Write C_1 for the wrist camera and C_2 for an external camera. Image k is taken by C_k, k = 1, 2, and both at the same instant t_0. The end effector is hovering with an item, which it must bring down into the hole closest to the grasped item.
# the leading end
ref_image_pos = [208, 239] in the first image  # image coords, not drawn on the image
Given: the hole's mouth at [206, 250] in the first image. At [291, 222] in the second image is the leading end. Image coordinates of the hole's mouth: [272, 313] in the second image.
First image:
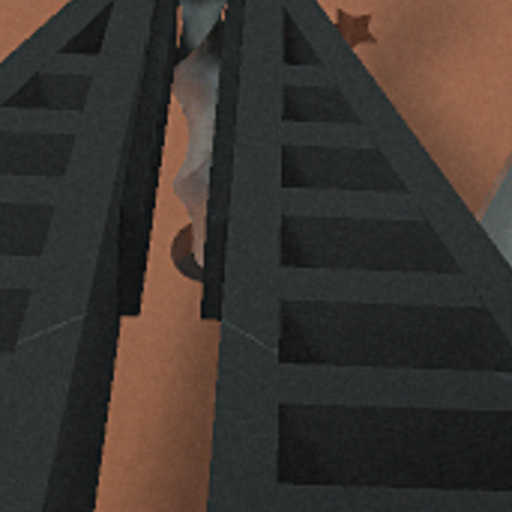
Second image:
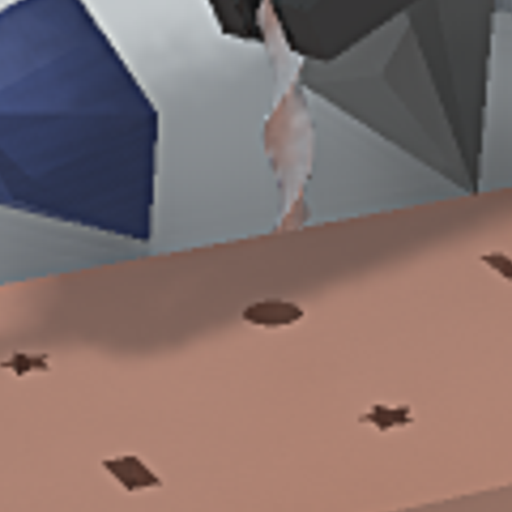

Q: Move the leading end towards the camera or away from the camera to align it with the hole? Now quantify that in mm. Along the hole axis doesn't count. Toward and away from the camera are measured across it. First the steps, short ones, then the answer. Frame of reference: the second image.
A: The second image: leading end at [291, 222], hole at [272, 313]
The first image: leading end at [208, 239], hole at [206, 250]
Let g be the gap along the axis, d the offset away from the second image's camera, and s the offset to the right in the second image
s ≈ 2.1 mm
In the second image it looks 9.2 mm out along the axis: 0.91 g + 0.42 d = 9.2
In the first image it looks 0.9 mm out along the axis: 0.48 g - 0.7 d - 0.53 s = 0.9
Solving: g = 8.7 mm, d = 3.1 mm
So: Towards, 3.1 mm

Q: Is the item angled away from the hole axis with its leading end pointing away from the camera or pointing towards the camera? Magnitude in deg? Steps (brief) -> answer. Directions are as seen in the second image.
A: Leading end at [291, 222]
10 mm back along its center line: [288, 136]
If it were straight, that would be at [290, 131]
The difference has a component of 4.0 px towards the camera
At about 3.74 px/mm, that's 4.0 / 3.74 = 1.1 mm
Its top leans asin(1.1 / 10) = 6° that way, so its leading end points away from the camera
So: Away, 6°
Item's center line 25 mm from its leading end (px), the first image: [199, 35]
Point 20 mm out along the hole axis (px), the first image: [210, 123]
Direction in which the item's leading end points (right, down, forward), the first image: [-0.05, 0.73, 0.69]
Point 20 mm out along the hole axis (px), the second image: [269, 131]
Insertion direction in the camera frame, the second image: [-0.03, 0.89, 0.45]
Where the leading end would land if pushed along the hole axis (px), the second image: [293, 300]
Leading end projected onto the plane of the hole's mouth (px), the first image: [206, 290]

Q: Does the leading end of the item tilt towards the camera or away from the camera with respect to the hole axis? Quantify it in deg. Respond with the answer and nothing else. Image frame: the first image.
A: Towards, 6°

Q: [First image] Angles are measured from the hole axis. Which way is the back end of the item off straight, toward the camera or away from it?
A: Away from the camera, by 6°.
